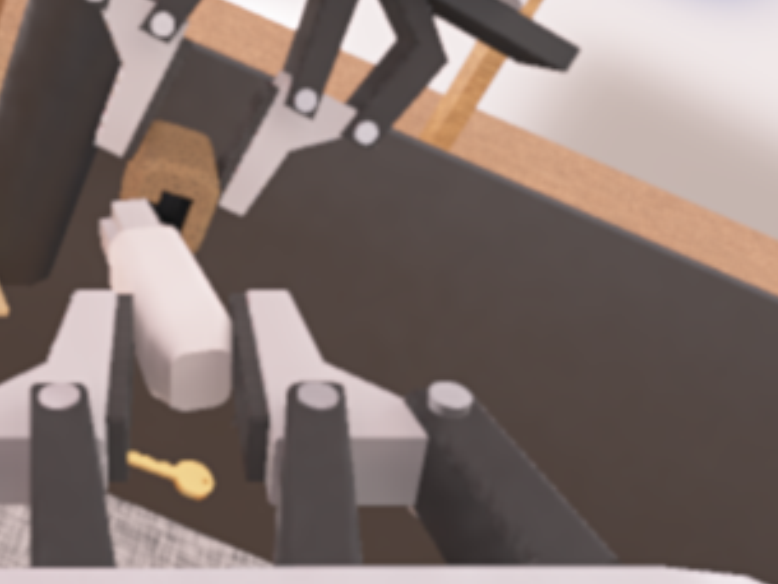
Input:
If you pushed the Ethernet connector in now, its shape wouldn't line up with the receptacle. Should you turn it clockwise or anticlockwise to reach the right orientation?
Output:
Turn it clockwise.

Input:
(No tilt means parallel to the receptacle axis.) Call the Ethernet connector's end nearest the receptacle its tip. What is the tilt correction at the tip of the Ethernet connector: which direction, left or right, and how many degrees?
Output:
Right, 13°

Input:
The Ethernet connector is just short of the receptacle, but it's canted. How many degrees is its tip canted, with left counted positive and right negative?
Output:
+13°

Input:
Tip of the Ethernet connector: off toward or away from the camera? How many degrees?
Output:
Away, 3°

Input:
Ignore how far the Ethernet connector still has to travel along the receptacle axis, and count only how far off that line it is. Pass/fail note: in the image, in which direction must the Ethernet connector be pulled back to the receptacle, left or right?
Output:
Right

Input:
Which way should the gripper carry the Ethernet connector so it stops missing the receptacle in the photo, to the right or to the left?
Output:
It should carry it to the right.

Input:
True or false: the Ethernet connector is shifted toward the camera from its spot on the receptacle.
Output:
True
